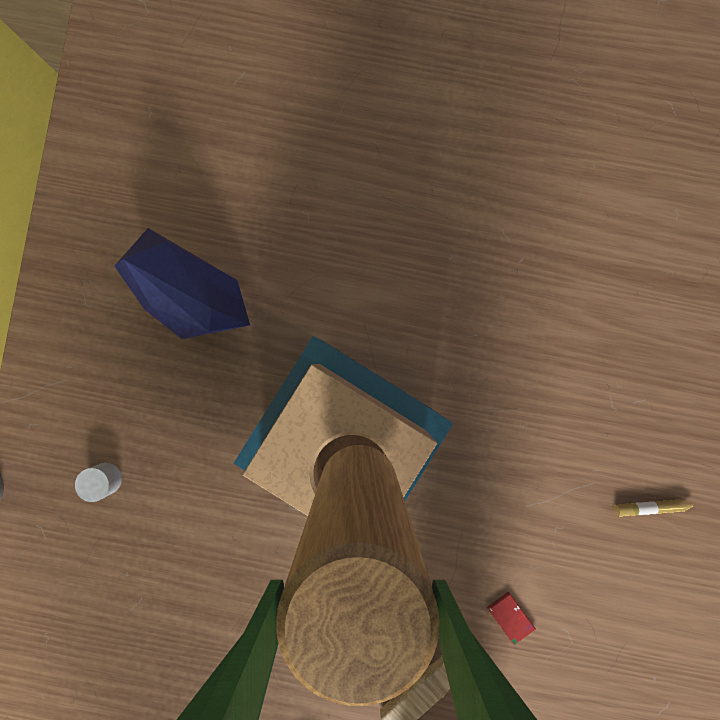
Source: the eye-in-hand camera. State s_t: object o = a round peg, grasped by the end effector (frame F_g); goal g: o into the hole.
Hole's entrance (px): (351, 474)
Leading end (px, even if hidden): (359, 481)
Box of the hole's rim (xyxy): [313, 435, 390, 512]
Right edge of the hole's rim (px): (390, 474)
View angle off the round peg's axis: 14°
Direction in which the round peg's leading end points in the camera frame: [0.00, 0.00, 1.00]
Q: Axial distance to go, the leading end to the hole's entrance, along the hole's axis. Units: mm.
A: Hard to tell when looking along the axis: probably 1 to 24 mm. A side view would settle it.
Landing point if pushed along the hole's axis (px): (359, 474)
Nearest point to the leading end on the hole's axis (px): (351, 480)
